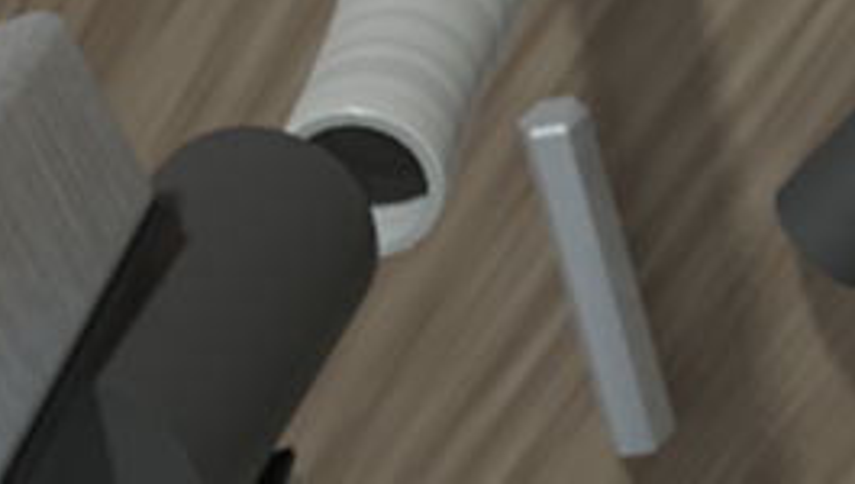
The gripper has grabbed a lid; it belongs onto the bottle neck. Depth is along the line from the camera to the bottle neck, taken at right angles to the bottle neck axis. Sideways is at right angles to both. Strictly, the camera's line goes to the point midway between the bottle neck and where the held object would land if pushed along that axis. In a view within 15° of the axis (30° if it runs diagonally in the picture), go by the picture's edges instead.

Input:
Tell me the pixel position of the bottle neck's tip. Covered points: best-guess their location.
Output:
(357, 186)

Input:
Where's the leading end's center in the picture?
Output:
(260, 235)

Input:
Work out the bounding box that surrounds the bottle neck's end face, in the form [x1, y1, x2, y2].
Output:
[268, 111, 444, 259]

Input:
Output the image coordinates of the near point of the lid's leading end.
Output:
(304, 135)

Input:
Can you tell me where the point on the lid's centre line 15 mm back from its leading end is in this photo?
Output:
(176, 351)

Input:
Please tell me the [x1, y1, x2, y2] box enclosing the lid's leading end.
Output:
[141, 124, 380, 345]

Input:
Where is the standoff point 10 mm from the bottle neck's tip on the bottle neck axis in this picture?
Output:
(322, 271)

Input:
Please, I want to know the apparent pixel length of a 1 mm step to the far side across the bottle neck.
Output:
12.1

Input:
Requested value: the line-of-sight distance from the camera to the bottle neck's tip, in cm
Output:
17.4 cm

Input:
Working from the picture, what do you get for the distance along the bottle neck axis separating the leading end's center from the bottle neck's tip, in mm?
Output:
9

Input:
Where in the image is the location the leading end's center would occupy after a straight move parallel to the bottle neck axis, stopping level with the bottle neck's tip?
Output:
(295, 160)

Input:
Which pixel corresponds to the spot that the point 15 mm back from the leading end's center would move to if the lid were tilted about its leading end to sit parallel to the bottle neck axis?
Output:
(194, 380)

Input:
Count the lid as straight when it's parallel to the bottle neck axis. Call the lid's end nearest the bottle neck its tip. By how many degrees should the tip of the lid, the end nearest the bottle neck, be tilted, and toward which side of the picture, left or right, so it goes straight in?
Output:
6.4° to the left

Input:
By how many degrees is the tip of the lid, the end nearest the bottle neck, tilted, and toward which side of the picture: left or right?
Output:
6.4° to the right

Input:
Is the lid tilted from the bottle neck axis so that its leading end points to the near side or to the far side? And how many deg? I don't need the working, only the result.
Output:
5.4 deg to the far side

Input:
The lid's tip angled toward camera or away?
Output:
away

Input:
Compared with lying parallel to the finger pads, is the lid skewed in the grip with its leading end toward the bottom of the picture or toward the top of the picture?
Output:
Down

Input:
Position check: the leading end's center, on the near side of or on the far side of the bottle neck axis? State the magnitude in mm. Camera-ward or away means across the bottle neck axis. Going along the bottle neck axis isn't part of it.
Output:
0 mm

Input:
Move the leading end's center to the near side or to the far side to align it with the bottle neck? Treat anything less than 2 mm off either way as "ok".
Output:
ok
